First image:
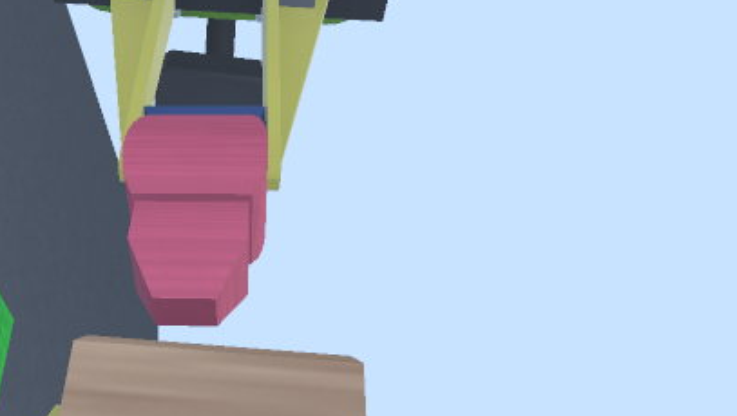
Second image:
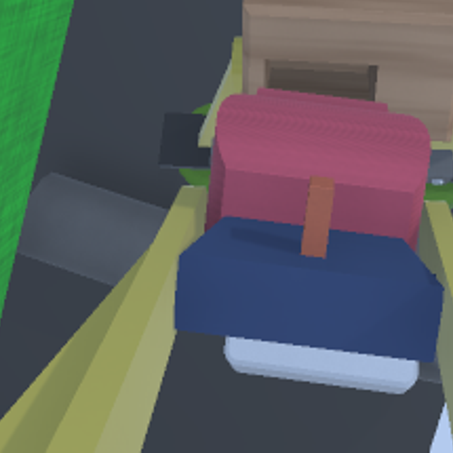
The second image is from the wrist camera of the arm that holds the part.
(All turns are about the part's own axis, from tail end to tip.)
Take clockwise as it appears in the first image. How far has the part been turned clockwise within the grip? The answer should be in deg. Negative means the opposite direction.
-4
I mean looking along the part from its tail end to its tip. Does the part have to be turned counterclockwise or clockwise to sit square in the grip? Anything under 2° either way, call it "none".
Counterclockwise
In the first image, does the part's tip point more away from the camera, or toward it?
Toward
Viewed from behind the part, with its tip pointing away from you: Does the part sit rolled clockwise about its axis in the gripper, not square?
Yes
